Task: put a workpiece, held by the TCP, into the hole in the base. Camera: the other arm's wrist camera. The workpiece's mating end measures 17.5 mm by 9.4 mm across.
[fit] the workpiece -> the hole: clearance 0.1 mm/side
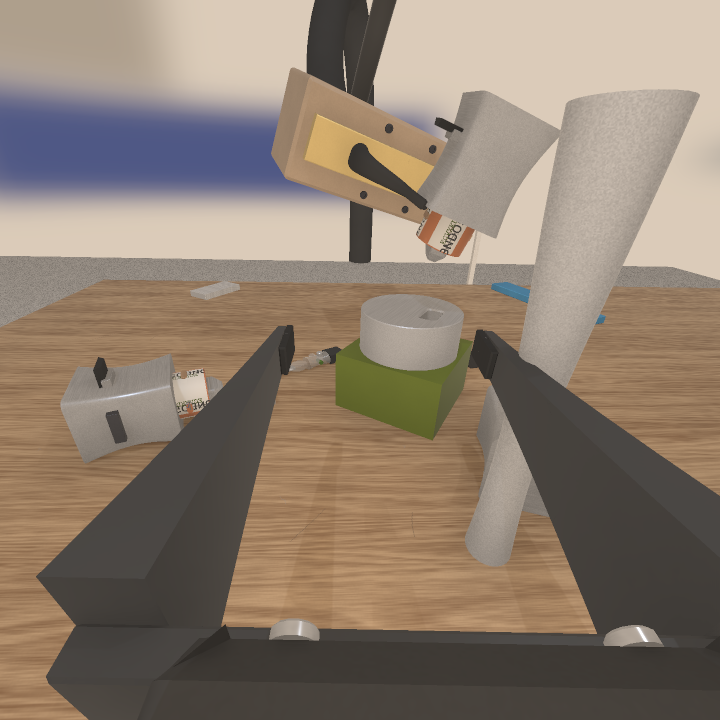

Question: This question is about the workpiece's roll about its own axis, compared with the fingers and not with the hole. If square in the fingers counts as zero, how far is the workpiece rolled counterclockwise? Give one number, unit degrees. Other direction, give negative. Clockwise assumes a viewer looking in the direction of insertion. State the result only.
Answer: -21
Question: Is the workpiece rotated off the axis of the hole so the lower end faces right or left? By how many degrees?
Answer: 22° left
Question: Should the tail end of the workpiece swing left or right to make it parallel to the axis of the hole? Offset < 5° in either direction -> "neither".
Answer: Left
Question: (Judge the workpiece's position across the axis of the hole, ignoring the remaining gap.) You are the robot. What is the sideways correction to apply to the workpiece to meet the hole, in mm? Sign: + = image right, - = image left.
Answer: +4.7 mm
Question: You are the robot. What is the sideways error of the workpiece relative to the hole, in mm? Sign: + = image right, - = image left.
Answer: -4.7 mm
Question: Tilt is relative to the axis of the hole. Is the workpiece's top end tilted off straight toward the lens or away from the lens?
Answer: Toward the lens, 3 degrees.
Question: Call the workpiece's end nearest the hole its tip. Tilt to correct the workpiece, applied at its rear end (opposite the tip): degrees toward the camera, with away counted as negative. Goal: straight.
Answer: -3°
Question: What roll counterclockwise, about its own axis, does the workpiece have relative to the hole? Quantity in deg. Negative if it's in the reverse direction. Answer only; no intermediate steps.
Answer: +31
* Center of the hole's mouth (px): [431, 314]
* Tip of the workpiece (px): [430, 258]
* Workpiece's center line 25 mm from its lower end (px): [454, 213]
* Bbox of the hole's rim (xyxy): [418, 308, 444, 320]
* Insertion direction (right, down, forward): [-0.02, 0.88, 0.47]
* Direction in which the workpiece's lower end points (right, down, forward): [-0.37, 0.75, 0.55]
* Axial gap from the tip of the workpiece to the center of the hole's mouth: 31.0 mm
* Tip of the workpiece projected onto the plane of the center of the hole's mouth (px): [423, 312]
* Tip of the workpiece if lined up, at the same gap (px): [438, 259]
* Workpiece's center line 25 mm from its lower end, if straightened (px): [436, 208]
